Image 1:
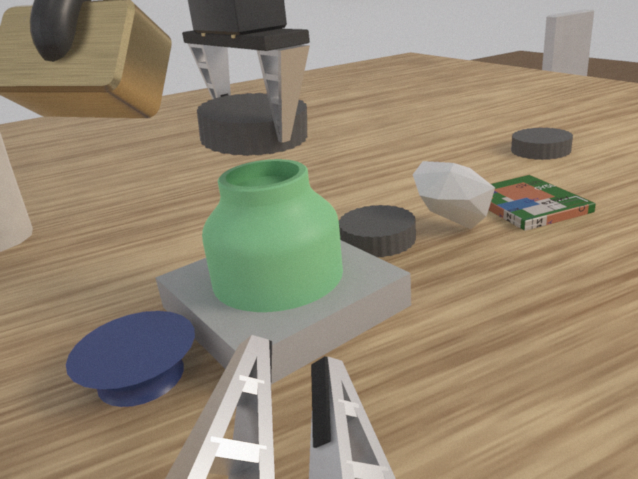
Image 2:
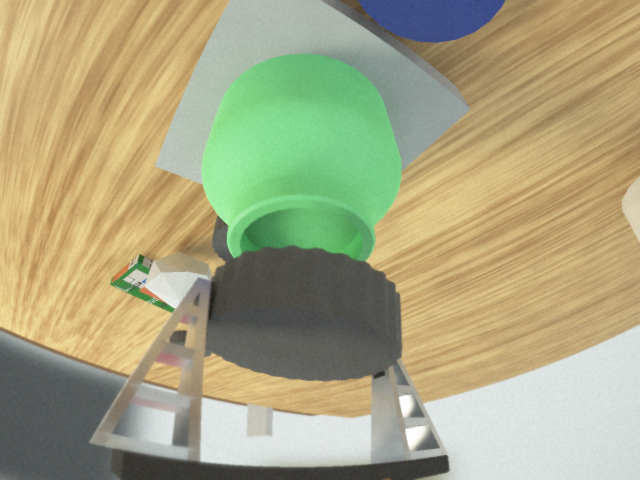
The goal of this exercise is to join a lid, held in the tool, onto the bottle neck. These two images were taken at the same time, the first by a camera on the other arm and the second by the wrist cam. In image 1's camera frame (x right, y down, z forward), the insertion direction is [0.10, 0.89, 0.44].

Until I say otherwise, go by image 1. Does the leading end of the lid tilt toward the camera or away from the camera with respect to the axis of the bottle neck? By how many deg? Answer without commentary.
Away, 4°

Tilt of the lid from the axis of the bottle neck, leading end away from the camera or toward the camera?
Away

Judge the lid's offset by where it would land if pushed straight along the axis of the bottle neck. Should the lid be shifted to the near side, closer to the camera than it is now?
No

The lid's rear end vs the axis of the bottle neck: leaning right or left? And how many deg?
Right, 5°

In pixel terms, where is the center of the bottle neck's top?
(262, 173)

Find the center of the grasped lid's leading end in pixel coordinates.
(254, 136)

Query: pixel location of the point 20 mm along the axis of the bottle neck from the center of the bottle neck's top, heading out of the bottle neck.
(257, 138)

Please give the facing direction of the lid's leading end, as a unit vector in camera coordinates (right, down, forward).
[0.00, 0.87, 0.49]

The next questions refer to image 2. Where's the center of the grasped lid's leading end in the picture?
(304, 303)

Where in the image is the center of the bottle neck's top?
(301, 248)

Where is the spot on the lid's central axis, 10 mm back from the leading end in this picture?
(301, 333)

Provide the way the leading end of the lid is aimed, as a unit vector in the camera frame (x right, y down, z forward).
[0.07, -0.79, 0.61]

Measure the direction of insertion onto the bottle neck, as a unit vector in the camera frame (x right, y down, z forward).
[-0.03, -0.80, 0.60]

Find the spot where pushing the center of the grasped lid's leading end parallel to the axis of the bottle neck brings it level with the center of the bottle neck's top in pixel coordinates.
(304, 246)

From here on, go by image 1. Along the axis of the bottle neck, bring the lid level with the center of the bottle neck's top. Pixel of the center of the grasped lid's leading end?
(259, 173)

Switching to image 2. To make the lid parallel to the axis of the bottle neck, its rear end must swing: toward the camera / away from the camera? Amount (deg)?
Away, 1°

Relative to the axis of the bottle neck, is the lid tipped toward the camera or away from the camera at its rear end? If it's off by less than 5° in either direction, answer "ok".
ok

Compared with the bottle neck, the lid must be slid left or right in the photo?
Left

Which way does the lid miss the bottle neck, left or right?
right
